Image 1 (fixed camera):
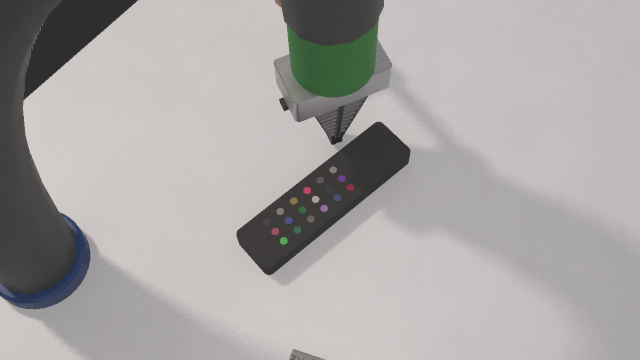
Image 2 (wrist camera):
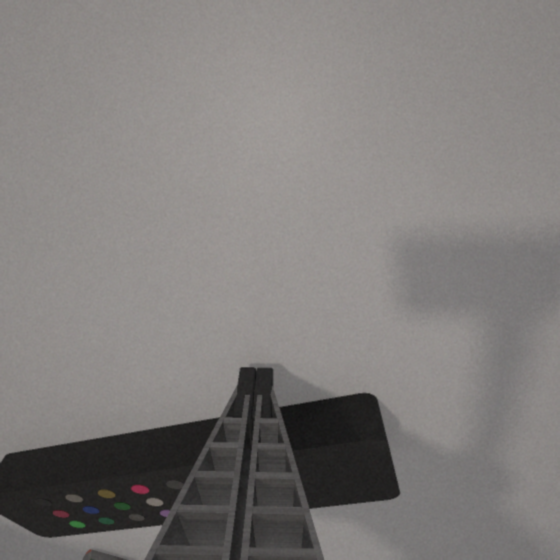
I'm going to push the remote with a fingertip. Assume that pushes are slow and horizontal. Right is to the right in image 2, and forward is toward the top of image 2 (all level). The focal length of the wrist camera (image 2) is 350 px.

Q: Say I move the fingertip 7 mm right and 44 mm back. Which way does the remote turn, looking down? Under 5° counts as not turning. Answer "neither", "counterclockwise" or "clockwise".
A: clockwise

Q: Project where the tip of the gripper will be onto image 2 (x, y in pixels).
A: (277, 450)

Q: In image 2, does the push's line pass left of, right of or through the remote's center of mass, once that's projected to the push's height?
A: Right of it

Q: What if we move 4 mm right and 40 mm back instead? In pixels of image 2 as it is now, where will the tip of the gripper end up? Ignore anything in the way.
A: (269, 443)
